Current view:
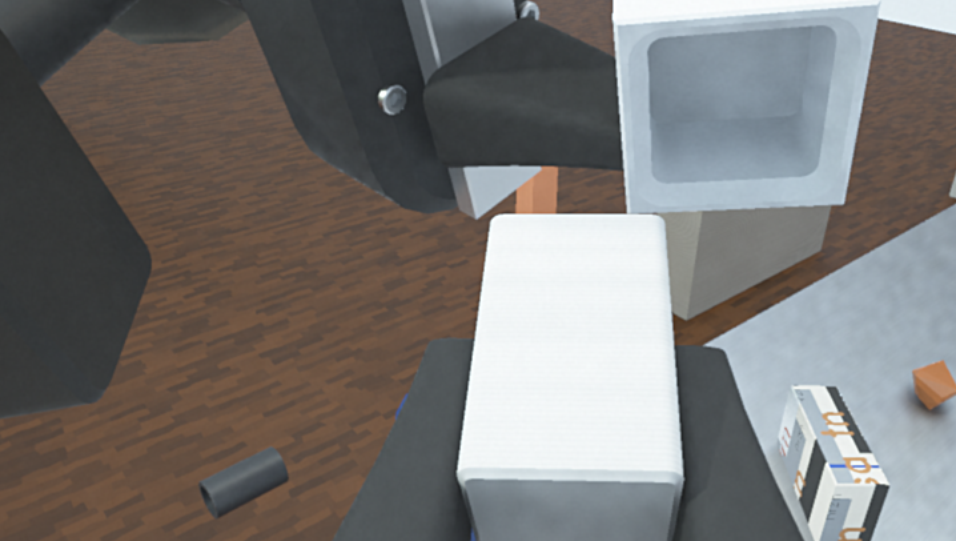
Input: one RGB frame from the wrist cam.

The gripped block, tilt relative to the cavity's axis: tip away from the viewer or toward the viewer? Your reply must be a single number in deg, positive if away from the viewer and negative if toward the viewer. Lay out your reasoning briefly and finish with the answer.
Tip at x=578, y=269
30 mm back along its center line: x=571, y=511
If it were straight, that would be at x=562, y=502
The difference has a component of 9.5 px away from the viewer
At about 5.52 px/mm, that's 9.5 / 5.52 = 1.7 mm
Its tail end leans asin(1.7 / 30) = 3° that way, so its tip points toward the viewer
Final answer: -3

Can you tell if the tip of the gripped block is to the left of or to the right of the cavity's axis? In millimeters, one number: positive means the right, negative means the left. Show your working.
Tip at x=578, y=269, cavity at x=738, y=121
Gap along the axis ≈ 9.6 mm
Pushed straight in, it lands at x=582, y=215
Its miss has a component of 158.4 px to the left
Scale that way ≈ 8.51 px/mm
Offset = 158.4 / 8.51 = 18.6 mm
Final answer: -18.6

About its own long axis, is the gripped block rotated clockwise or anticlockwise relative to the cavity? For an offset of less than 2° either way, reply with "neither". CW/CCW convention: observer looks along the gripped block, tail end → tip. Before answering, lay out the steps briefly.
Across its tip, its midline runs from x=503, y=268 to x=654, y=269
Matched to the cavity, that would run from x=504, y=273 to x=654, y=265
So it's rolled about 5° clockwise
Final answer: Clockwise

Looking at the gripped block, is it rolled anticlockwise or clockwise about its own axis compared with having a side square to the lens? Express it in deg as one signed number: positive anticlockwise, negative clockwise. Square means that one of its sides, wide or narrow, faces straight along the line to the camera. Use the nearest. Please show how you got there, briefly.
Across its tip, its midline runs from x=503, y=268 to x=654, y=269
Square to the camera, that would run from x=503, y=267 to x=653, y=271
So it's rolled about 2° anticlockwise
Final answer: 2

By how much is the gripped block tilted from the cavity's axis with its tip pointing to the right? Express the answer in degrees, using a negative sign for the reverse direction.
-1

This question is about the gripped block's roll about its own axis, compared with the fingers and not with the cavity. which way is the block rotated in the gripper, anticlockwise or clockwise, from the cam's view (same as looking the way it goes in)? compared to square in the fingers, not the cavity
anticlockwise

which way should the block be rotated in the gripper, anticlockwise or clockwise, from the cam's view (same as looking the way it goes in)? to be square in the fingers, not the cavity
clockwise

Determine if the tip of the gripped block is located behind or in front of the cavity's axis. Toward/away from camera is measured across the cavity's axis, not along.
Behind

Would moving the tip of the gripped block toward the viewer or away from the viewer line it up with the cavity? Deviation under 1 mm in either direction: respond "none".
Toward

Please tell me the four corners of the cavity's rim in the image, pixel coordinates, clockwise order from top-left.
x=646, y=48, x=842, y=33, x=819, y=186, x=652, y=194

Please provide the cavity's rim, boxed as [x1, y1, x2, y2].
[646, 33, 842, 194]

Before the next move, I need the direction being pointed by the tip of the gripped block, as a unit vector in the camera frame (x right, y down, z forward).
[0.04, -0.75, 0.66]

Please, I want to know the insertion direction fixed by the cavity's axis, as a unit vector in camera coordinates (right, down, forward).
[0.07, -0.72, 0.69]

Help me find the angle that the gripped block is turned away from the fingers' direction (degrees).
0°

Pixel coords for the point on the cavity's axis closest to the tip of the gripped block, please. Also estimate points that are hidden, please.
x=747, y=175
